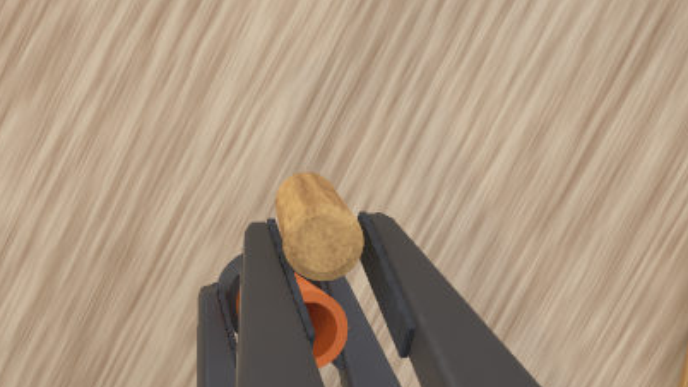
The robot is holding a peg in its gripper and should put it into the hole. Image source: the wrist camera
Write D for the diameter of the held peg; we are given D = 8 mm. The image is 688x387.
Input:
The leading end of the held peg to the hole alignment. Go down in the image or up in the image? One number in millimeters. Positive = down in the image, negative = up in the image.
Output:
+18.4
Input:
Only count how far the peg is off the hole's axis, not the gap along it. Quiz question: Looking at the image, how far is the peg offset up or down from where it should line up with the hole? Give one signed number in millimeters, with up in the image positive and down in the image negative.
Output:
+18.4 mm
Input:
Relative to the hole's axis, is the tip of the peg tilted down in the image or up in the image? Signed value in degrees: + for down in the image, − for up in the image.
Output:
+2
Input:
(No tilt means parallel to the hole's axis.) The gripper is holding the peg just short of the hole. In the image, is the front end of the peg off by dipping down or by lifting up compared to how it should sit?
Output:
down
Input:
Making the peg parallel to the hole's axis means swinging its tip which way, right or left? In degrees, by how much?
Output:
Left, 13°
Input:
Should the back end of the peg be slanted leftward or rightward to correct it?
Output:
It should be slanted rightward.
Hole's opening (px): [307, 331]
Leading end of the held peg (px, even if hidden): [305, 201]
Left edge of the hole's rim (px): [277, 331]
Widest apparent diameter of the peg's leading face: 45 px
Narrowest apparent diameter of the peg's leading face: 43 px
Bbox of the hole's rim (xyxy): [277, 302, 336, 360]
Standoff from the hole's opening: 2.5 mm
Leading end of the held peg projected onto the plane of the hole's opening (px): [300, 198]
